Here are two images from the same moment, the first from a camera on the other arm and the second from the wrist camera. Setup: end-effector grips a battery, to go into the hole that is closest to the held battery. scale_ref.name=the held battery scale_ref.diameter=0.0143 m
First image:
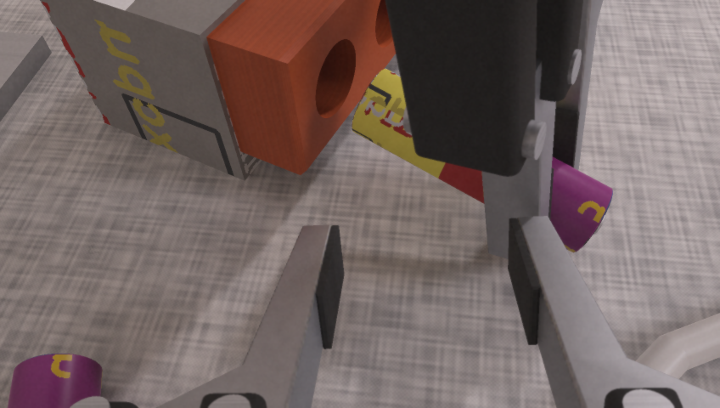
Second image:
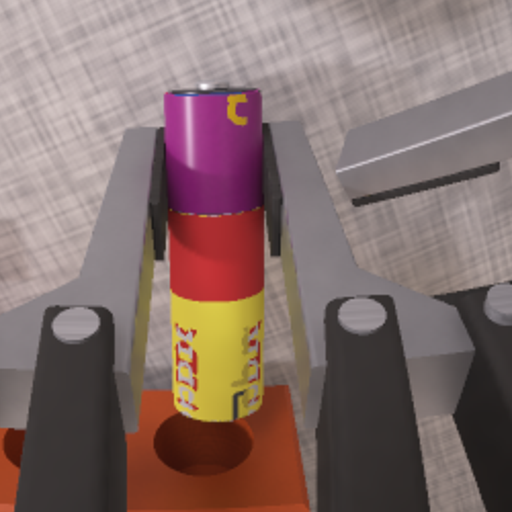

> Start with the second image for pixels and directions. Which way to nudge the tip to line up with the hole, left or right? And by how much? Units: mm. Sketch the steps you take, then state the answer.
Tip at (218, 401), hole at (203, 439)
Gap along the axis ≈ 8.9 mm
Pushed straight in, it lands at (218, 438)
Its miss has a component of 14.9 px right
Scale that way ≈ 5.95 px/mm
Offset = 14.9 / 5.95 = 2.5 mm
So: left, 2.5 mm

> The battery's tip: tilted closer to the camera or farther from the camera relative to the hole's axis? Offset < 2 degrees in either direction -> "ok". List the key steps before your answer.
If it were straight, the battery would be seen about 48° from end-on
It's seen about 61° from end-on
Its tail end leans 61 - 48 = 13° farther from the camera, so its tip points closer to the camera
So: closer
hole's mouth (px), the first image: (336, 79)
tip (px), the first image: (368, 99)
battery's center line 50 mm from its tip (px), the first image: (593, 221)
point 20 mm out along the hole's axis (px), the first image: (423, 107)
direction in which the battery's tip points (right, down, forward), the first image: [-0.86, -0.49, 0.14]
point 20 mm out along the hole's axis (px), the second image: (201, 349)
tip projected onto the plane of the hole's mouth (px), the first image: (330, 87)
